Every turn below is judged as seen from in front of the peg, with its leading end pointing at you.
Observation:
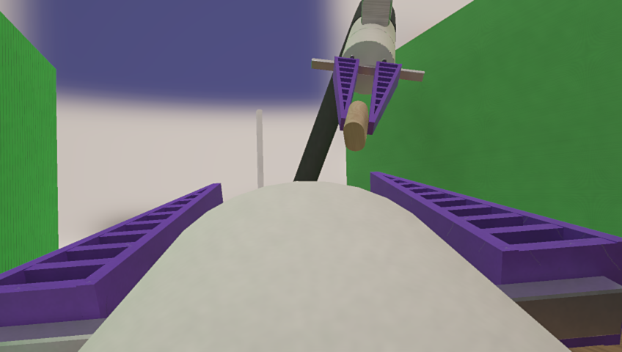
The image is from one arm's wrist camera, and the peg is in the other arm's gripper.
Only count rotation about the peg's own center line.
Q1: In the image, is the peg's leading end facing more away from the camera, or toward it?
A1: Toward
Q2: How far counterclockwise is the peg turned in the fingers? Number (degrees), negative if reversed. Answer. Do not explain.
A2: 14
